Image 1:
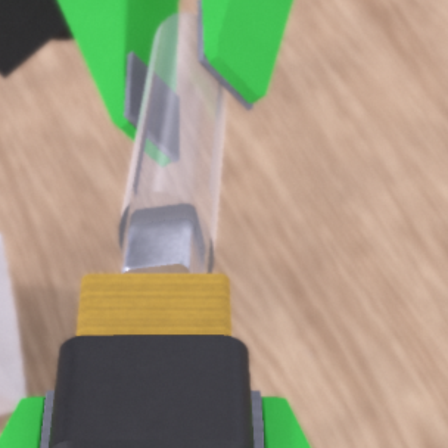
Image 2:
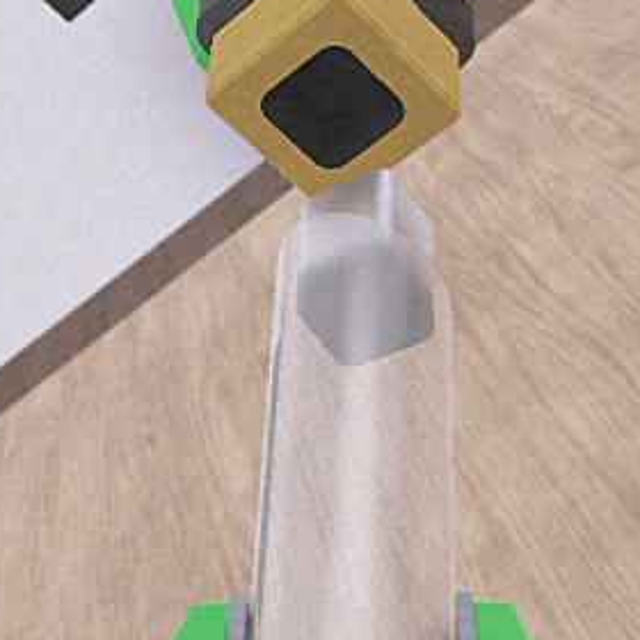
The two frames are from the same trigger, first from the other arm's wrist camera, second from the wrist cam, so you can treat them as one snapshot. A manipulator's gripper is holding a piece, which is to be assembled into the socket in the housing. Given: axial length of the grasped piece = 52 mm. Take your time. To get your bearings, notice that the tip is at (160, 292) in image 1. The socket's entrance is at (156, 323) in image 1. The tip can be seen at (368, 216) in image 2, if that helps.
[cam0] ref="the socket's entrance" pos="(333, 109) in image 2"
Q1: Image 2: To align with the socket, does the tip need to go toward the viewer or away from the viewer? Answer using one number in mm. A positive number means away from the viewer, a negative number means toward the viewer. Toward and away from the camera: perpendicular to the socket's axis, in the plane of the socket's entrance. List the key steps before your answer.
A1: Image 2: tip at (368, 216), socket at (333, 109)
Image 1: tip at (160, 292), socket at (156, 323)
Let g be the gap along the axis, d the offset away from image 2's camera, and s the offset to the right in image 2
s ≈ 3.0 mm
In image 2 it looks 7.9 mm out along the axis: 0.55 g + 0.84 d - 0.02 s = 7.9
In image 1 it looks 3.5 mm out along the axis: 0.71 g - 0.49 d - 0.5 s = 3.5
Solving: g = 9.4 mm, d = 3.4 mm
Final answer: -3.4

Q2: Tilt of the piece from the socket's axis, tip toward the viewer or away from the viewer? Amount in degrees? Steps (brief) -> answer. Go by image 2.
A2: If it were straight, the piece would be seen about 37° from end-on
It's seen about 42° from end-on
Its rear end leans 42 - 37 = 5° away from the viewer, so its tip points toward the viewer
Final answer: Toward, 5 degrees

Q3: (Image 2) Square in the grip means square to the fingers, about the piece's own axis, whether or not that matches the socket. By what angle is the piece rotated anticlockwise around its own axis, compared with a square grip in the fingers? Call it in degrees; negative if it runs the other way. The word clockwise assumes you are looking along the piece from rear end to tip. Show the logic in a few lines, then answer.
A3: Across its tip, its midline runs from (323, 235) to (414, 197)
Square in the fingers, that would run from (315, 216) to (420, 216)
So it's rolled about 29° anticlockwise
Final answer: 29

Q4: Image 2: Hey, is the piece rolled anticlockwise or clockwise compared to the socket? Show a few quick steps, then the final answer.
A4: Across its tip, its midline runs from (323, 235) to (414, 197)
Matched to the socket, that would run from (329, 241) to (407, 190)
So it's rolled about 12° clockwise
Final answer: Clockwise
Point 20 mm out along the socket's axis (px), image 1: (159, 200)
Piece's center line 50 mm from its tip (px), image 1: (190, 69)
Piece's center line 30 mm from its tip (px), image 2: (358, 527)
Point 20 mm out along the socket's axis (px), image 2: (326, 268)
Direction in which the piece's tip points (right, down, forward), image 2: [0.02, -0.77, 0.64]
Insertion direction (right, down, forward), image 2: [0.01, -0.71, 0.71]
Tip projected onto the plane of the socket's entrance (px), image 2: (369, 146)
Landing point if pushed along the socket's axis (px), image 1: (159, 352)

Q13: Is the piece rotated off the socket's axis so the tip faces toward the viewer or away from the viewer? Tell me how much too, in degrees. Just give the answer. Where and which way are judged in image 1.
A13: Toward, 3 degrees

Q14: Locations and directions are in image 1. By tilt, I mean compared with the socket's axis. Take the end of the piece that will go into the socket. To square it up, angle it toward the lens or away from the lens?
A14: Away from the lens
